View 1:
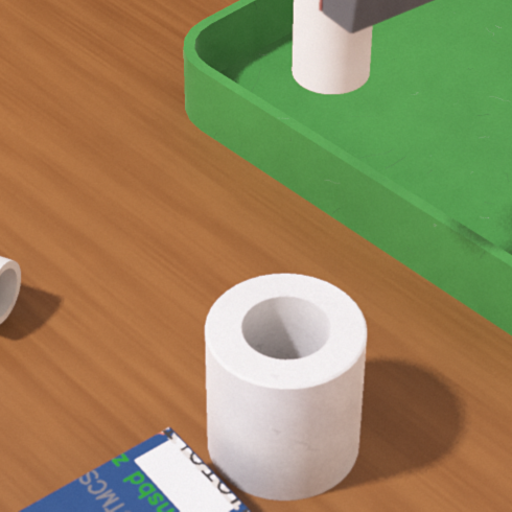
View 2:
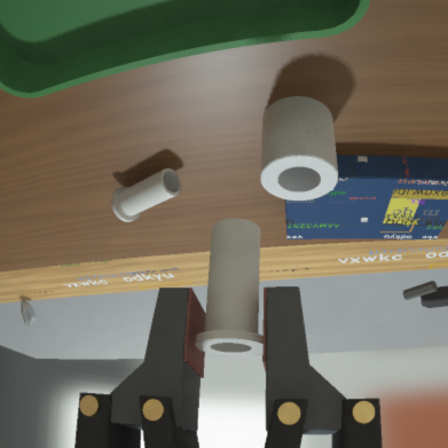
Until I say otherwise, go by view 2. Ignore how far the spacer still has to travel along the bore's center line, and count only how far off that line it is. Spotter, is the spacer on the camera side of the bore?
Yes
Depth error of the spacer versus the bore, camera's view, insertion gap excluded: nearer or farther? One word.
nearer
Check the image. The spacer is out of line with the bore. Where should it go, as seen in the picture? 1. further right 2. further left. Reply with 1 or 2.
1
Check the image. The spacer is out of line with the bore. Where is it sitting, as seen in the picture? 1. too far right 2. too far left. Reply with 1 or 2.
2
